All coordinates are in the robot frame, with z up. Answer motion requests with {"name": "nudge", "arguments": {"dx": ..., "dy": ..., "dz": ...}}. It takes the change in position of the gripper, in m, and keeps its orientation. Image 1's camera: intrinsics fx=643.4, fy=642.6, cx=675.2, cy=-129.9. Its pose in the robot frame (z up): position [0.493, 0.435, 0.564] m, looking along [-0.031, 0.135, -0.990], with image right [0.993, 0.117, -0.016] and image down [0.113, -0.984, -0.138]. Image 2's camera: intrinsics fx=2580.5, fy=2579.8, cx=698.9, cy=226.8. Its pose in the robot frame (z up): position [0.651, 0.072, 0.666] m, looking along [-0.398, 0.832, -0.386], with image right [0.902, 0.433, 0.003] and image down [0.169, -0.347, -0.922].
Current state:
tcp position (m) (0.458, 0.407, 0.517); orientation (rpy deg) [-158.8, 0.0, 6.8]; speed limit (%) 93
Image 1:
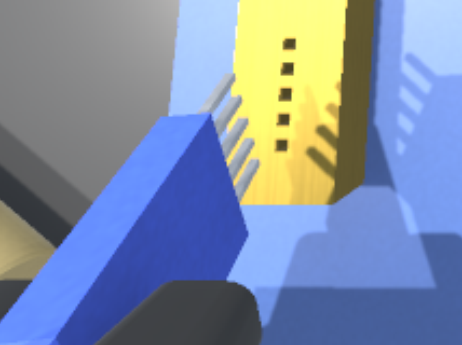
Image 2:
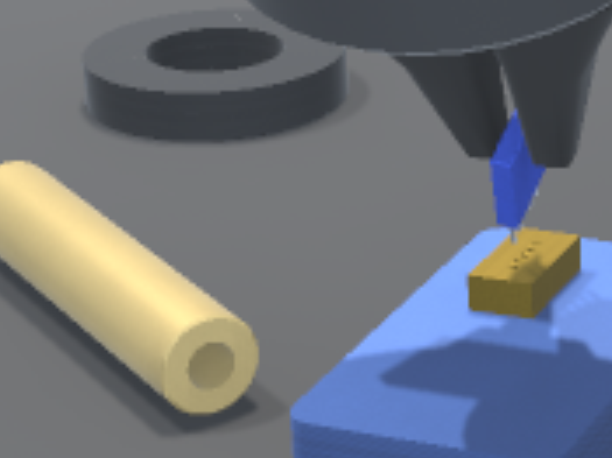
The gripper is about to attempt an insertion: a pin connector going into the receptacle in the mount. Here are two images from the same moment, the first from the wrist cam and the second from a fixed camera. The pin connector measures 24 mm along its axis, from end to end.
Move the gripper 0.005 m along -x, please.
{"name": "nudge", "arguments": {"dx": -0.005, "dy": 0.000, "dz": 0.000}}

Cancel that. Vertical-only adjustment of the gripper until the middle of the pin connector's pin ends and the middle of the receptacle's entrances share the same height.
{"name": "nudge", "arguments": {"dx": 0.000, "dy": 0.000, "dz": -0.007}}
